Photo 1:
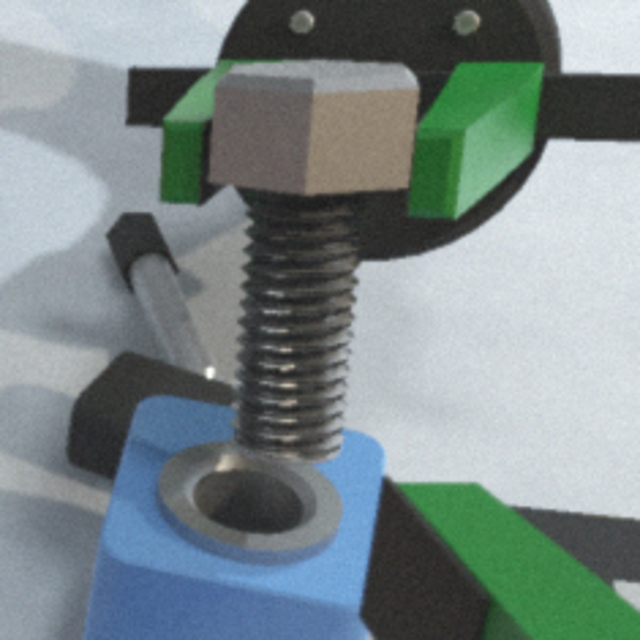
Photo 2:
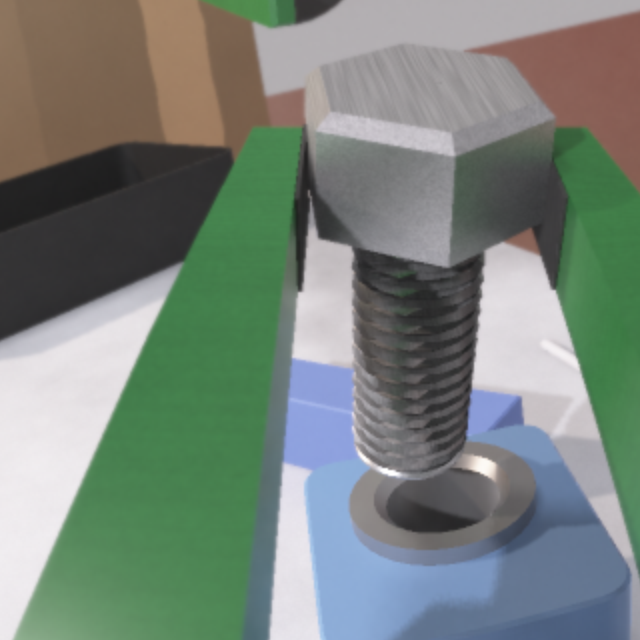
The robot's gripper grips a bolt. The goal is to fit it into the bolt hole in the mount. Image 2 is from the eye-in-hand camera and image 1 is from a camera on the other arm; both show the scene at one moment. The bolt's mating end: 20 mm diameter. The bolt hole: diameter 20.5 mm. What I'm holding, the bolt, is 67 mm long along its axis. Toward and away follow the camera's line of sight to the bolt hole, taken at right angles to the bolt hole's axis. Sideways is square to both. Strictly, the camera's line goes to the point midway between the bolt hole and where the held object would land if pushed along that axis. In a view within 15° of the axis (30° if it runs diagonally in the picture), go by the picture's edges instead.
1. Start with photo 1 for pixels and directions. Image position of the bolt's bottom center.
(284,448)

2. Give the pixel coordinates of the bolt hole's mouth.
(249,493)

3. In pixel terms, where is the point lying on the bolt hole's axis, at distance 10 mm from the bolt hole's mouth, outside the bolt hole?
(259,449)

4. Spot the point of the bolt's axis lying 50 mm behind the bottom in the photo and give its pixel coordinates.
(308,170)

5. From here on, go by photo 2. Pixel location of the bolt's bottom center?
(409,441)

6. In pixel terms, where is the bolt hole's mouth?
(441,491)

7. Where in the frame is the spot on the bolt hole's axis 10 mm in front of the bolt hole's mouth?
(434,445)

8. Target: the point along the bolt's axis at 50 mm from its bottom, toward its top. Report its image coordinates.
(421,191)

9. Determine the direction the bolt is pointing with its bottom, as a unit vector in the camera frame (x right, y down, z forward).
[0.00, 0.91, 0.41]

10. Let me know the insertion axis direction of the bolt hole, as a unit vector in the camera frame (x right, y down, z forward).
[0.16, 0.97, 0.18]

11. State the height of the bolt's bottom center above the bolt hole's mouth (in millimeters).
11.6 mm

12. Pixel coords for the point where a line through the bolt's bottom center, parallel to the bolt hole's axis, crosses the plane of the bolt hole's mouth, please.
(418,494)

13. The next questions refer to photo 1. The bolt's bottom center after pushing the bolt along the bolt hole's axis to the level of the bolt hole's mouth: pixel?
(272,499)

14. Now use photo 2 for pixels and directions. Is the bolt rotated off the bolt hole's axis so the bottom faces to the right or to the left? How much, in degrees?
Left, 9 deg

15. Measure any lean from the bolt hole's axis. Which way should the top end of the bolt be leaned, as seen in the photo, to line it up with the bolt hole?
Left

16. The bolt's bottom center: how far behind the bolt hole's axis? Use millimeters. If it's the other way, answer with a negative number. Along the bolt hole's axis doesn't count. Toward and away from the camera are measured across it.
0.1

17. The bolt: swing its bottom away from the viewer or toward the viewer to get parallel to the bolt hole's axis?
Toward

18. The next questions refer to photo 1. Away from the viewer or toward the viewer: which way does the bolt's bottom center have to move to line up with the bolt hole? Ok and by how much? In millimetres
Away, 0.3 mm
